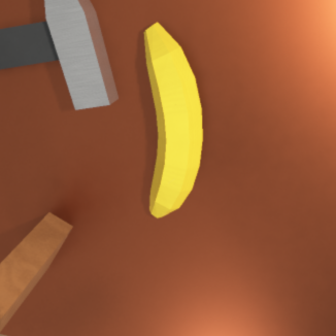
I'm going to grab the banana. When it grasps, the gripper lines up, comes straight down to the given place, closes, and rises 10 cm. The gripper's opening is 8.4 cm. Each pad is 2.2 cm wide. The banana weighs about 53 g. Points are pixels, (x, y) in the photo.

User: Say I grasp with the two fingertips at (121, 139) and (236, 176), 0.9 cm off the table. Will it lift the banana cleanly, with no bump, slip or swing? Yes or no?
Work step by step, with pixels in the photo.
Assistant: Way in: clear.
The fingers overlap it by 1.7 cm from their tips.
Width at the pads: 3.1 cm
Once gripped, the pads press on it about 5° from head-on.
Weight: about 53 g
Center of mass: (174, 135), 1.6 cm horizontally from the middle of where it's gripped
The pads can hold that.
Answer: Yes
